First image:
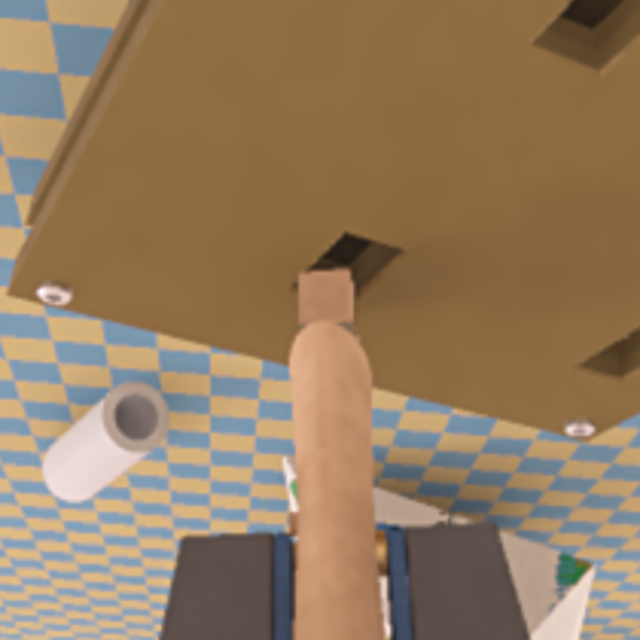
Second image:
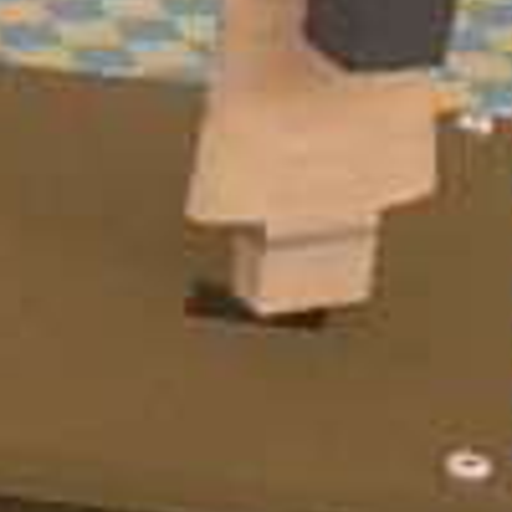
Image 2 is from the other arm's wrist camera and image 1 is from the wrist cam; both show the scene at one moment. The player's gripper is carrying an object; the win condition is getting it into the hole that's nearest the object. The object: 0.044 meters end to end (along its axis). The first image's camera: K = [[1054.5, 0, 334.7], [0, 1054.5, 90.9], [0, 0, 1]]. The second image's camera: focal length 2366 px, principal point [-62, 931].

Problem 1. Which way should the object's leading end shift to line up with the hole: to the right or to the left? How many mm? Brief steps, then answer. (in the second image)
Tip at [299, 297], hole at [258, 304]
Gap along the axis ≈ 1.6 mm
Pushed straight in, it lands at [297, 310]
Its miss has a component of 40.0 px to the right
Scale that way ≈ 8.89 px/mm
Offset = 40.0 / 8.89 = 4.5 mm
Answer: left, 4.5 mm

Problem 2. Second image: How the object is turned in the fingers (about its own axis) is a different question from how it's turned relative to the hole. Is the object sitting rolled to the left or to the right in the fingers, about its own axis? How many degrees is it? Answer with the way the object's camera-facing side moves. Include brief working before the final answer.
Across its tip, its midline runs from [246, 305] to [351, 289]
Square in the fingers, that would run from [245, 303] to [353, 291]
So it's rolled about 3° to the right
Answer: right, 3°

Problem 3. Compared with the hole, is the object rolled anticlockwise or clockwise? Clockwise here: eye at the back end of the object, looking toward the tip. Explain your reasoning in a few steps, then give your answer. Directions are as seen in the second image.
Across its tip, its midline runs from [246, 305] to [351, 289]
Matched to the hole, that would run from [240, 292] to [358, 302]
So it's rolled about 31° anticlockwise
Answer: anticlockwise

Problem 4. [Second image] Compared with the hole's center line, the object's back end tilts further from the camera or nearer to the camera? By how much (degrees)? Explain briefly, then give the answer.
Tip at [299, 297]
20 mm back along its center line: [320, 120]
If it were straight, that would be at [325, 125]
The difference has a component of 5.6 px further from the camera
At about 3.9 px/mm, that's 5.6 / 3.9 = 1.4 mm
Its back end leans asin(1.4 / 20) = 4° that way, so its tip points nearer to the camera
Answer: further, 4°

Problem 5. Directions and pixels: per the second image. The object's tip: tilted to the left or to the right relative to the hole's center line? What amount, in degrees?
right, 2°
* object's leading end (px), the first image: [328, 296]
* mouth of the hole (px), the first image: [346, 271]
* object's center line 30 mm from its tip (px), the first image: [337, 539]
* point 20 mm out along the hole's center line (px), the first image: [340, 424]
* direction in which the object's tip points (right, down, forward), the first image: [-0.04, -0.77, 0.63]
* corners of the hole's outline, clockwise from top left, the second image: [193, 279], [328, 295], [324, 329], [186, 313]
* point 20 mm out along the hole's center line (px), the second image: [281, 134]
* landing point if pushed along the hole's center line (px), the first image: [329, 285]
